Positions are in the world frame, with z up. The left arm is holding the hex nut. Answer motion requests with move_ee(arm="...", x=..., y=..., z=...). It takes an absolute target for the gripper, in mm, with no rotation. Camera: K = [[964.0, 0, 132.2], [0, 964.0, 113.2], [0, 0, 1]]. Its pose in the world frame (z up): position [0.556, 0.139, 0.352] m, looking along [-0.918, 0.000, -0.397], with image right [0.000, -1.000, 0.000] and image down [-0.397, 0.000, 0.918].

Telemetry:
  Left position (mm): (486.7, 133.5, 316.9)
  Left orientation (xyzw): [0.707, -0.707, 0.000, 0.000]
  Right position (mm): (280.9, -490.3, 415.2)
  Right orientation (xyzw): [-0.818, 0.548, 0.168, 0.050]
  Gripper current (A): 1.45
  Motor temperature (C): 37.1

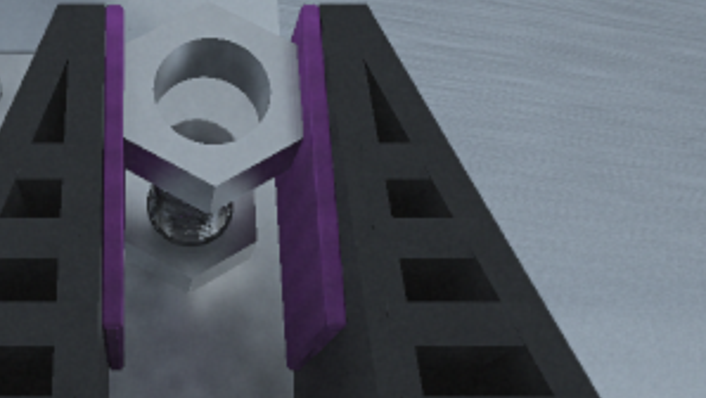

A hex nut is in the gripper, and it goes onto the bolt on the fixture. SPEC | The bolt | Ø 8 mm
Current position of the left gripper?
(486.7, 133.5, 316.9)
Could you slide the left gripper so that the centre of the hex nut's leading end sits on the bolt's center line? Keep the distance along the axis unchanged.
move_ee(arm="left", x=486.7, y=133.6, z=316.9)
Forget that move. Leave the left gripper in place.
move_ee(arm="left", x=486.7, y=133.5, z=316.9)
